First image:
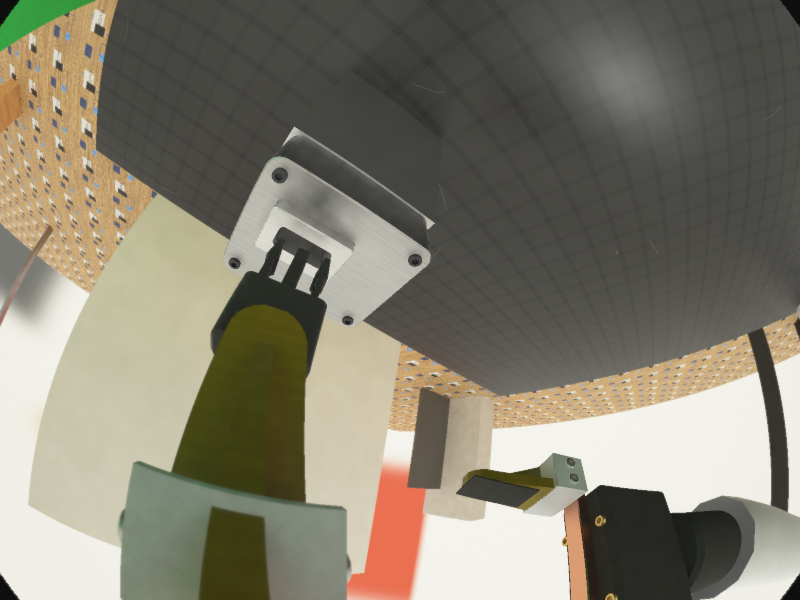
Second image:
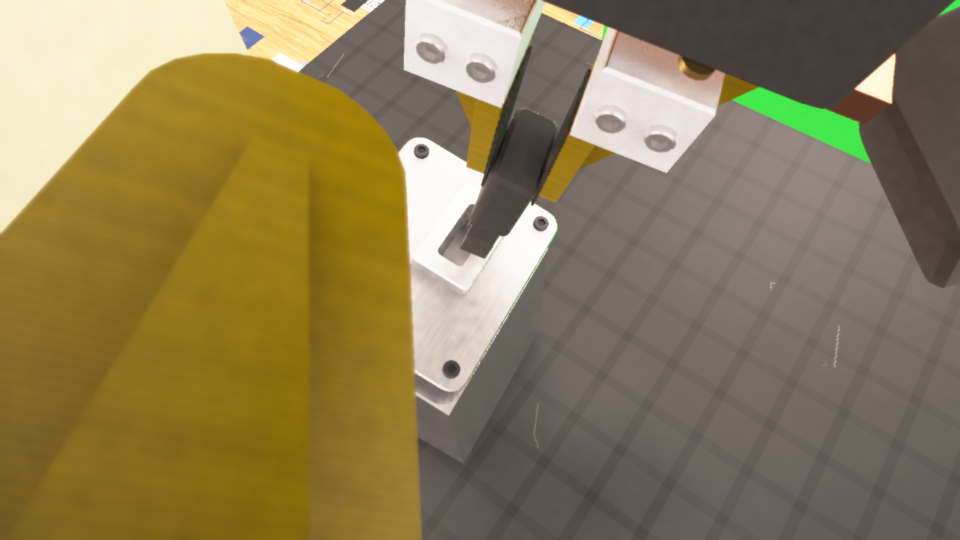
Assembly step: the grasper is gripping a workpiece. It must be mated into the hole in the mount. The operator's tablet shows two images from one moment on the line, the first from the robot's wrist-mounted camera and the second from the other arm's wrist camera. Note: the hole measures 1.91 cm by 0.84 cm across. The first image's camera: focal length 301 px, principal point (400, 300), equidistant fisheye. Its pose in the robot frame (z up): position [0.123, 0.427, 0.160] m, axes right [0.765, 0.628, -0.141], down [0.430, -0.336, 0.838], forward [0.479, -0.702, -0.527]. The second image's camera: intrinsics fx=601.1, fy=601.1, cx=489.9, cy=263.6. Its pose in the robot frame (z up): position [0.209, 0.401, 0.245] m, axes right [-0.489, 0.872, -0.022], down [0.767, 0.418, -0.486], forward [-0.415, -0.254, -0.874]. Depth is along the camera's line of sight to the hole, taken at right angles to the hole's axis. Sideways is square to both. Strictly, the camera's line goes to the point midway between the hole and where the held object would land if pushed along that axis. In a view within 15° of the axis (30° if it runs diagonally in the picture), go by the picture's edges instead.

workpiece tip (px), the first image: (301, 258)
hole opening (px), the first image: (301, 248)
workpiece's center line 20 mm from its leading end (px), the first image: (280, 304)
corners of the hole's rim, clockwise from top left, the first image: (281, 225), (333, 254), (320, 270), (270, 243)
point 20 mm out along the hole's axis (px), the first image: (285, 294)
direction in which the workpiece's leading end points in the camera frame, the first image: [0.02, -0.67, 0.75]
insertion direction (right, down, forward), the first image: [-0.01, -0.73, 0.68]
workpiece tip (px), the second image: (481, 229)
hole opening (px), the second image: (466, 234)
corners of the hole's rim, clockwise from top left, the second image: (470, 201), (495, 216), (461, 268), (435, 252)
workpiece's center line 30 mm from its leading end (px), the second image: (516, 167)
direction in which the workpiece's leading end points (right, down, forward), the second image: [-0.27, 0.41, 0.87]
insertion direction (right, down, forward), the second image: [-0.19, 0.37, 0.91]
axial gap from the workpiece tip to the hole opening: 8.0 mm
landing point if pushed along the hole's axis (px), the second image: (476, 241)
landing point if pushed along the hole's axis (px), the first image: (307, 241)

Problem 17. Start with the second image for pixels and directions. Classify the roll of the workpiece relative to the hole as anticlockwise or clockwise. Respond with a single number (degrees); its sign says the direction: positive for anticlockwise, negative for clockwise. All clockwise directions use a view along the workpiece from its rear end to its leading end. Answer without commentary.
12

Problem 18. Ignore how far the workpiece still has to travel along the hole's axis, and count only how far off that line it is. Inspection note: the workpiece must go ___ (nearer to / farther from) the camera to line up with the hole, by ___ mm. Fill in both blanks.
Farther from, 0.9 mm

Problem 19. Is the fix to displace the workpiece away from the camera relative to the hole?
Yes

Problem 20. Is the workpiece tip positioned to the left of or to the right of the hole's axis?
right

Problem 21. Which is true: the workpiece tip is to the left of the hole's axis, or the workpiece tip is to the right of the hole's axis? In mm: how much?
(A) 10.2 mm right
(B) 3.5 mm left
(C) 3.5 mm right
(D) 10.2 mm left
C

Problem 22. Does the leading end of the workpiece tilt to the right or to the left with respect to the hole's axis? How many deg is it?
left, 4 degrees

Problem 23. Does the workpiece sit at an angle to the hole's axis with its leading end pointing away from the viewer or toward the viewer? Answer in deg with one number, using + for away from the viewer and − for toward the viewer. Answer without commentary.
-4

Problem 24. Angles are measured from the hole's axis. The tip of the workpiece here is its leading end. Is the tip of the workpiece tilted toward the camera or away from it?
toward

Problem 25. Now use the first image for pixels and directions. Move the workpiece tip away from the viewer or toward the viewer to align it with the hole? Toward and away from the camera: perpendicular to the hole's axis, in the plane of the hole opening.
away

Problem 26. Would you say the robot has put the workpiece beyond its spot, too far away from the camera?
No
